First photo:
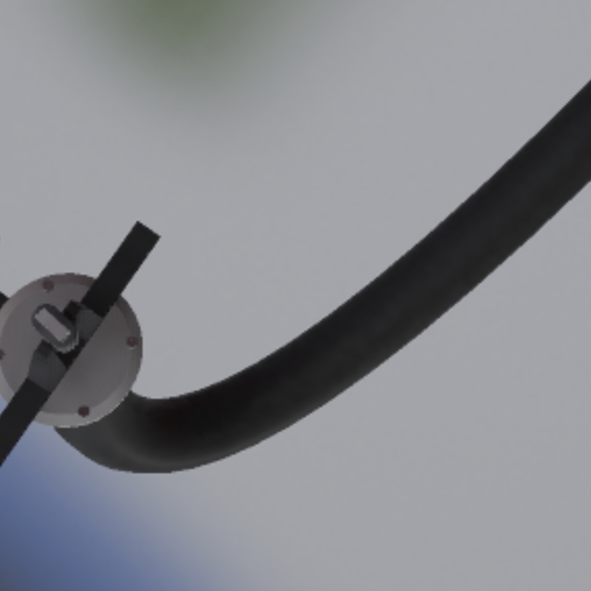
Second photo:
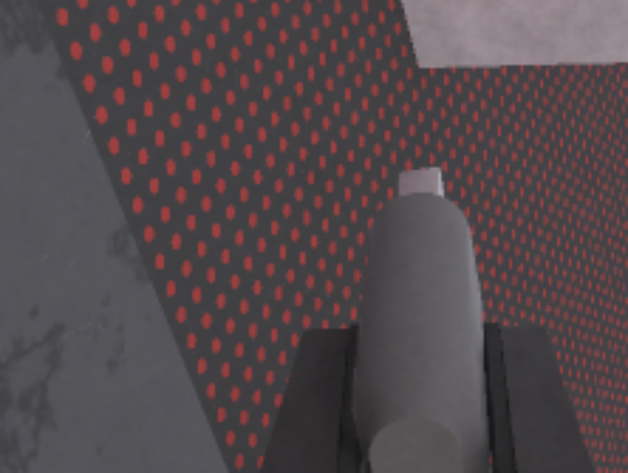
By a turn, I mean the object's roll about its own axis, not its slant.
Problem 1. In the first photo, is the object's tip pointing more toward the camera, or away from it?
toward

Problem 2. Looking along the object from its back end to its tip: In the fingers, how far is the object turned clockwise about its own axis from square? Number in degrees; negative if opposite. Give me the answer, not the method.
-9

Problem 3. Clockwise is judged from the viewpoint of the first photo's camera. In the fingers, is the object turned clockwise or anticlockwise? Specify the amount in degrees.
clockwise, 9 deg
